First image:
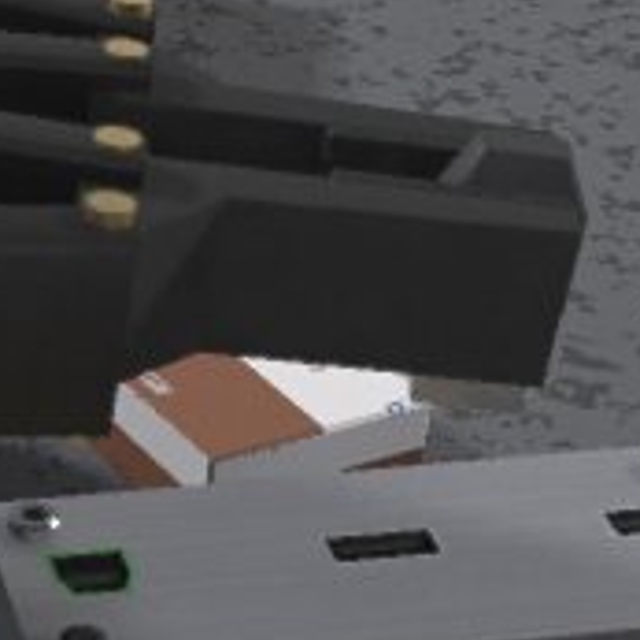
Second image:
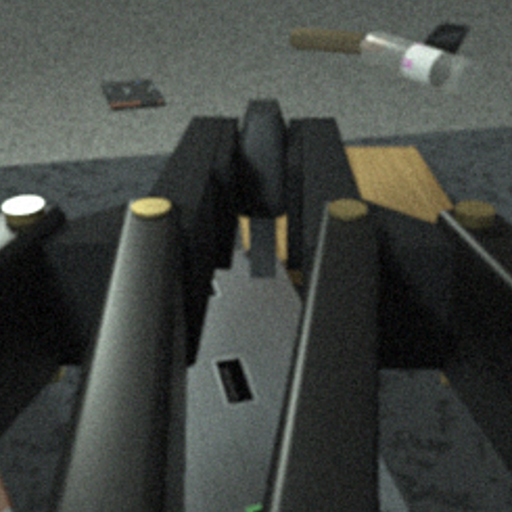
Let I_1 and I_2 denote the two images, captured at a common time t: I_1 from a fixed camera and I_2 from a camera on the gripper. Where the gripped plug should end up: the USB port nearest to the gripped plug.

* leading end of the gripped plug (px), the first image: (464, 400)
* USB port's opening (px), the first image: (382, 545)
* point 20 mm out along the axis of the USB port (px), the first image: (405, 392)
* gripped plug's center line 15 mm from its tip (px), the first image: (495, 272)
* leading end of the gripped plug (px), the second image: (263, 263)
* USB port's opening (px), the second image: (234, 380)
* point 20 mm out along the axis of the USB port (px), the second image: (235, 290)
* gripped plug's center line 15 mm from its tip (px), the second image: (263, 186)
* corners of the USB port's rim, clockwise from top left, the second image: (214, 361), (239, 357), (255, 400), (228, 405)
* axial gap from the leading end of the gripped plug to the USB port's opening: 22.3 mm
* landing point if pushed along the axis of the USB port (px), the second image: (261, 361)
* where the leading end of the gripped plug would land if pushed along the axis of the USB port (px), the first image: (436, 573)

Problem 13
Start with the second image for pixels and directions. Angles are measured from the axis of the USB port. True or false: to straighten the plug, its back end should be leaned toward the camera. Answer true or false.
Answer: true

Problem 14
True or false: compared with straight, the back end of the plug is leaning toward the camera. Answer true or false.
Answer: false

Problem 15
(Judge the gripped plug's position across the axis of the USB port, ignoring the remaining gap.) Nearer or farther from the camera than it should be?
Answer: farther

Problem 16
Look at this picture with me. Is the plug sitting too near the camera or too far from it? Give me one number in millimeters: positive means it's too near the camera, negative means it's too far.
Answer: -5.5 mm

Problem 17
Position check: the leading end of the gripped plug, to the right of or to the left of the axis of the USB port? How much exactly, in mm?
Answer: right, 5.0 mm

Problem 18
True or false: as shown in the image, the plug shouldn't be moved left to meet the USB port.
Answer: False

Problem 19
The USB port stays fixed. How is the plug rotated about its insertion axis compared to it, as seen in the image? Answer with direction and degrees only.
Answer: clockwise 17 degrees
